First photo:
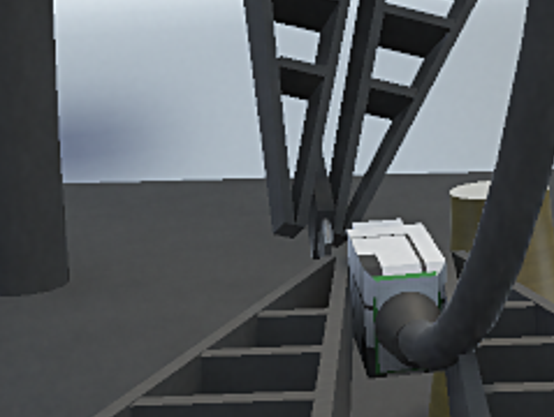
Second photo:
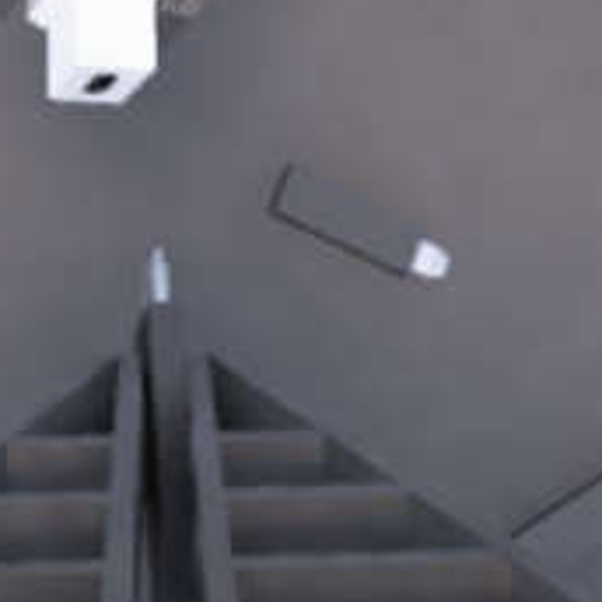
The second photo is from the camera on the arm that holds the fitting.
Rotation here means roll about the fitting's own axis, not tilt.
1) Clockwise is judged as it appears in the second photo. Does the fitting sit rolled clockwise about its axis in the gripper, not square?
Yes
